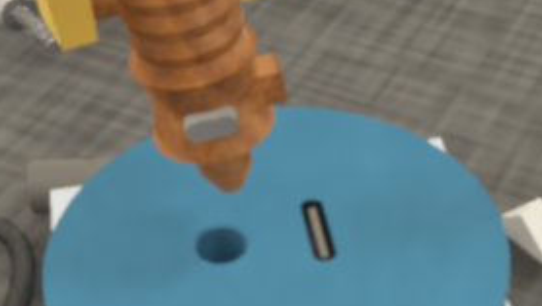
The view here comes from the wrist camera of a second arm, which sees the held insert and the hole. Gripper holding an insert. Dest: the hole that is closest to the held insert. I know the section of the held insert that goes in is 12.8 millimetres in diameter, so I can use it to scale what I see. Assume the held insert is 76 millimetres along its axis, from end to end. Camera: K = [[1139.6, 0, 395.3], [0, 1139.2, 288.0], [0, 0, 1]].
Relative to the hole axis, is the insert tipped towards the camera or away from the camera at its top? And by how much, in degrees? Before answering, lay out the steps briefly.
Tip at (231, 183)
30 mm back along its center line: (201, 78)
If it were straight, that would be at (220, 78)
The difference has a component of 3.1 px away from the camera
At about 2.73 px/mm, that's 3.1 / 2.73 = 1.1 mm
Its top leans asin(1.1 / 30) = 2° that way, so its tip points towards the camera
Answer: 2 degrees away
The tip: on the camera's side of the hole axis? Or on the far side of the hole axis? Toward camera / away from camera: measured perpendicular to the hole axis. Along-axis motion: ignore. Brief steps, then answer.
Tip at (231, 183), hole at (221, 243)
Gap along the axis ≈ 21.7 mm
Pushed straight in, it lands at (238, 249)
Its miss has a component of 8.0 px towards the camera
Scale that way ≈ 2.77 px/mm
Offset = 8.0 / 2.77 = 2.9 mm
Answer: camera's side
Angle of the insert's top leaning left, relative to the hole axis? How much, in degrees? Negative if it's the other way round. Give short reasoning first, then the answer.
Tip at (231, 183)
30 mm back along its center line: (201, 78)
If it were straight, that would be at (220, 78)
The difference has a component of 18.8 px left
At about 4.66 px/mm, that's 18.8 / 4.66 = 4.0 mm
Its top leans asin(4.0 / 30) = 8° that way, so its tip points right
Answer: 8
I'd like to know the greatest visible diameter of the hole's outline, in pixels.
52
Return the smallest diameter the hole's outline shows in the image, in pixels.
36
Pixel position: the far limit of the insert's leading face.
(230, 175)
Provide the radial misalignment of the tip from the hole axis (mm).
5.0
